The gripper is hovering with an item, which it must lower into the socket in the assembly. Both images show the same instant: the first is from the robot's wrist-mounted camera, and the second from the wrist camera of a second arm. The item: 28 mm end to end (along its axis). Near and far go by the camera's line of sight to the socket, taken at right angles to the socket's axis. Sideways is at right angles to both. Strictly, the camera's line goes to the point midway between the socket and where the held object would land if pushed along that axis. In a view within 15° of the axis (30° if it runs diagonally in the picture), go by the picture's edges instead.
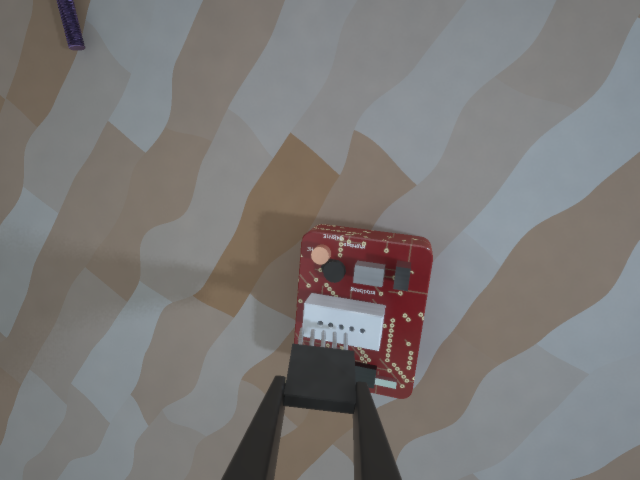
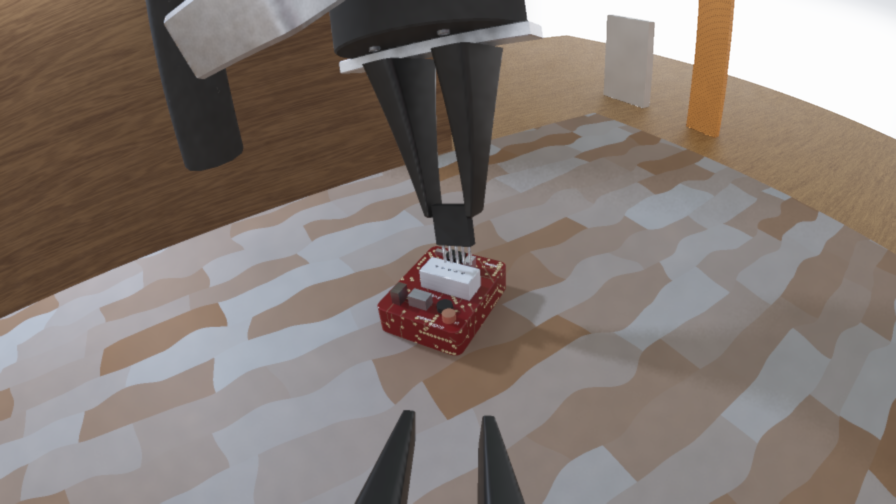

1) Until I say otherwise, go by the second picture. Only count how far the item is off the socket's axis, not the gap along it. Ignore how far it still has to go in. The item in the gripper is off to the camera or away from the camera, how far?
To the camera, 2 mm.
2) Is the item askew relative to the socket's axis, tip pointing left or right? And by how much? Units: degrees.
3 degrees right
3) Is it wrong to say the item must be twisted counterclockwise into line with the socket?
No
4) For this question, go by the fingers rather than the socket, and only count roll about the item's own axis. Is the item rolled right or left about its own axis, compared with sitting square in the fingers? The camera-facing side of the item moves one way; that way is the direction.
left
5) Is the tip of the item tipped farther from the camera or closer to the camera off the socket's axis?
closer
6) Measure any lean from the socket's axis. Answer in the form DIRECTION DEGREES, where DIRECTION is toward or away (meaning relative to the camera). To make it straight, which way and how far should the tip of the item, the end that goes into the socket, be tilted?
away 18
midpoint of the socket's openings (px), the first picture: (340, 327)
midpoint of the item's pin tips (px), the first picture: (323, 331)
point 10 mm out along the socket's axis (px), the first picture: (334, 341)
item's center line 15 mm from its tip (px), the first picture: (321, 366)
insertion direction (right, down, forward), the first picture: [0.23, -0.21, 0.95]
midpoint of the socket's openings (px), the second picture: (449, 269)
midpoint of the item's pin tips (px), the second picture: (458, 263)
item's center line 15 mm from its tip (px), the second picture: (454, 232)
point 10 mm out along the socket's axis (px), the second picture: (447, 252)
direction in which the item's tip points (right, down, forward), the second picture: [0.12, 0.95, 0.29]
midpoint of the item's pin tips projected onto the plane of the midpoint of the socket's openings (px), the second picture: (458, 271)
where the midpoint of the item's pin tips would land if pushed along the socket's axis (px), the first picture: (327, 325)
